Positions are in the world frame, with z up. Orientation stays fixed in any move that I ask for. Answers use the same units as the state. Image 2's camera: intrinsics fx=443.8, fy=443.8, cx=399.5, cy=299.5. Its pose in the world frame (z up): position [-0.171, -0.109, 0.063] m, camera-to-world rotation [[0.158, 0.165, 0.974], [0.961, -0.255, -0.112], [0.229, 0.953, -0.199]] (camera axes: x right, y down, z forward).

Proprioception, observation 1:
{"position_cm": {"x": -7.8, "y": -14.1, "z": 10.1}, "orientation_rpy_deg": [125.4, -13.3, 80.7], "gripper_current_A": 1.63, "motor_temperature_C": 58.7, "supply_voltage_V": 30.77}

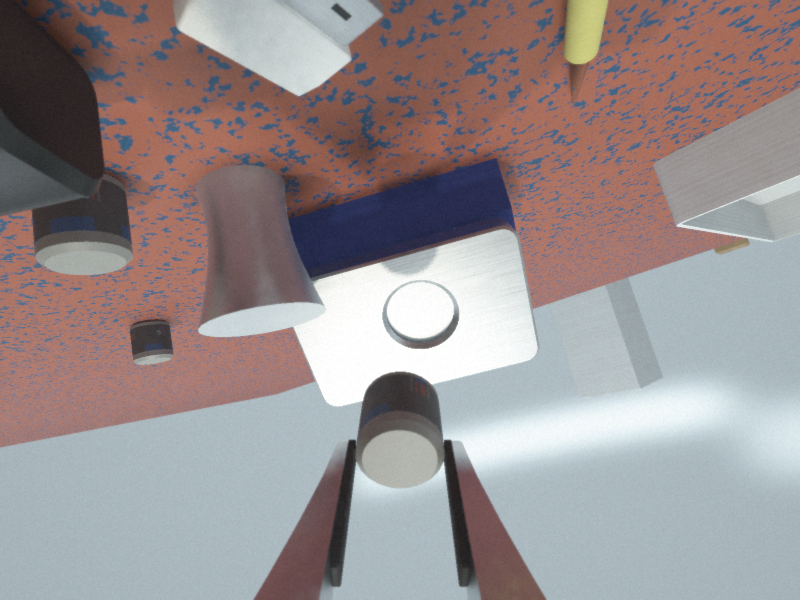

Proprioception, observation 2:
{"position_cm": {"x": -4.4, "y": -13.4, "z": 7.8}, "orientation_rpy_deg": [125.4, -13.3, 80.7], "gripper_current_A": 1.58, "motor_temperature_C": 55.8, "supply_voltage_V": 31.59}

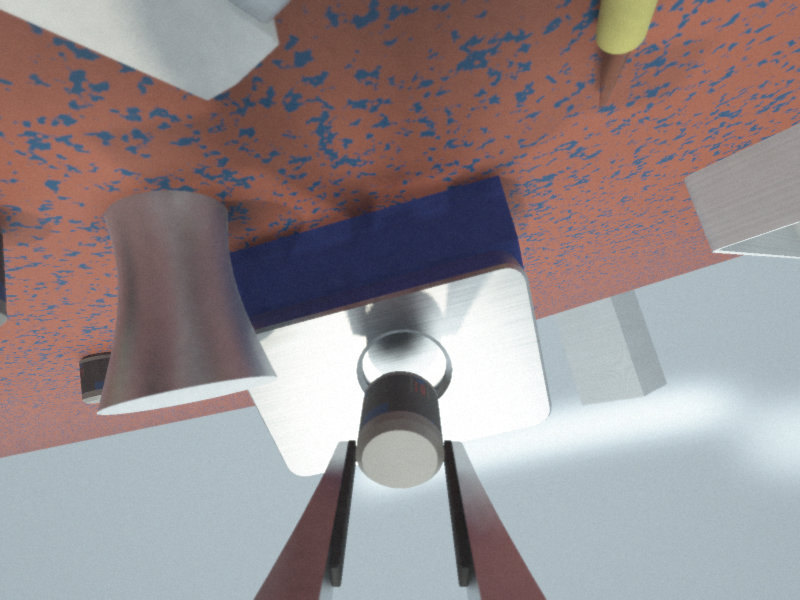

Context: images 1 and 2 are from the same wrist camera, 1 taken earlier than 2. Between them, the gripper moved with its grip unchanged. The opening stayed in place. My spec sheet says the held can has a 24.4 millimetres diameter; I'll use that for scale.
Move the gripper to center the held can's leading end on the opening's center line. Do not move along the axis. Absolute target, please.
{"x": -4.6, "y": -13.2, "z": 7.5}
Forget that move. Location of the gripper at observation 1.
{"x": -7.8, "y": -14.1, "z": 10.1}
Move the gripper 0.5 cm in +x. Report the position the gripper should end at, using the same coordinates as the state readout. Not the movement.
{"x": -3.9, "y": -13.4, "z": 7.8}
